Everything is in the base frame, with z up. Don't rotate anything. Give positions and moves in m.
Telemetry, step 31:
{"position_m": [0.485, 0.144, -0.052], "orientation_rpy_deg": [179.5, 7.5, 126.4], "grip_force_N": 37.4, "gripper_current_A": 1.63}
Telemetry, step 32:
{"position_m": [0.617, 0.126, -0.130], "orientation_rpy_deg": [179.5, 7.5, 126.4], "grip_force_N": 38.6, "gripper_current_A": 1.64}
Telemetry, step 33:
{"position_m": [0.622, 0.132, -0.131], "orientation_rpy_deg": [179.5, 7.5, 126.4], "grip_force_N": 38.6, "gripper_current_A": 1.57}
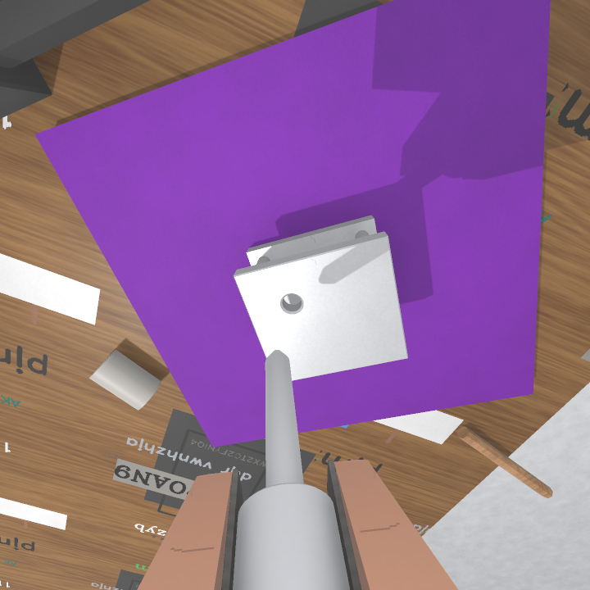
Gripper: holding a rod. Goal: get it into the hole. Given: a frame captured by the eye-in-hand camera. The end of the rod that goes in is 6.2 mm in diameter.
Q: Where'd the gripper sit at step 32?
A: [0.617, 0.126, -0.130]

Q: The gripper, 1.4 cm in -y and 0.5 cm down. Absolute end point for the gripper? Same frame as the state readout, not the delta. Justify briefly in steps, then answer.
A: Now at [0.622, 0.132, -0.131]
Move by [0.000, -0.014, -0.005]
x: 0.622 + 0.000 = 0.622
y: 0.132 - 0.014 = 0.118
z: -0.131 - 0.005 = -0.136
Final answer: [0.622, 0.118, -0.136]

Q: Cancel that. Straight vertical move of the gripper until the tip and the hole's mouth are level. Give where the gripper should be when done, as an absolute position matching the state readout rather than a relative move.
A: [0.622, 0.132, -0.155]
